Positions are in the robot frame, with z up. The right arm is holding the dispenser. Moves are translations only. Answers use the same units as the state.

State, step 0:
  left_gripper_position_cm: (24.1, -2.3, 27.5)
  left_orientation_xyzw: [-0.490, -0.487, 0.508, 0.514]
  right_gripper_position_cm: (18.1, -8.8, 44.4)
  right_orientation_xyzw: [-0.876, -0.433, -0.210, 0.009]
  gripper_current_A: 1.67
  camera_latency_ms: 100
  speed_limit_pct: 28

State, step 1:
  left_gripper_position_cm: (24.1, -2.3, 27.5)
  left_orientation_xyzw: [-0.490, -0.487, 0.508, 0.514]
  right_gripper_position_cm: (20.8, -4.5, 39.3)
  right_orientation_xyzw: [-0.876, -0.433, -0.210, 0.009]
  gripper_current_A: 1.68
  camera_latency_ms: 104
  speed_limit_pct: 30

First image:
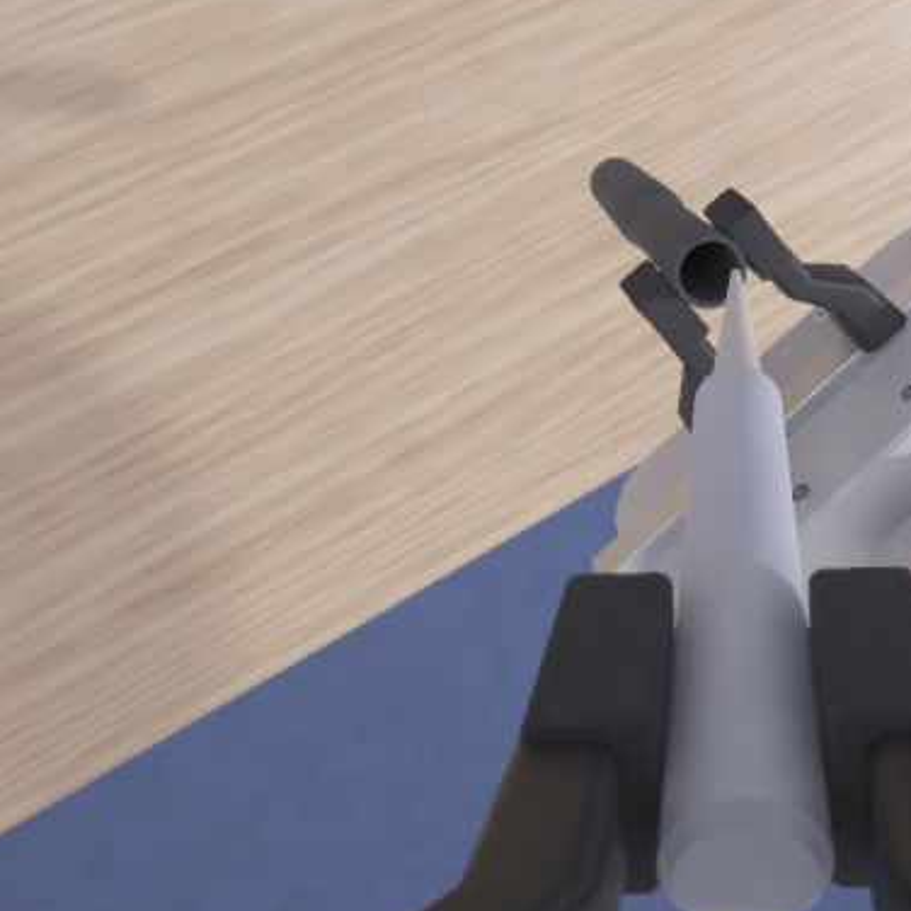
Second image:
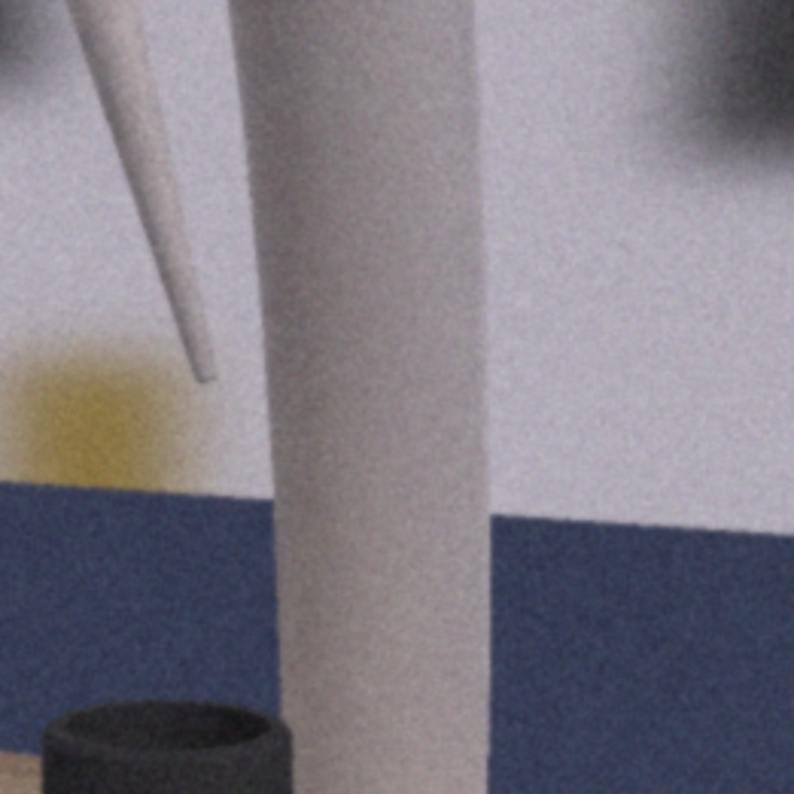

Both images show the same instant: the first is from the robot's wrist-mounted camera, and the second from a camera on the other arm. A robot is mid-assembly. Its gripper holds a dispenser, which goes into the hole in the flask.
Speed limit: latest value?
30%
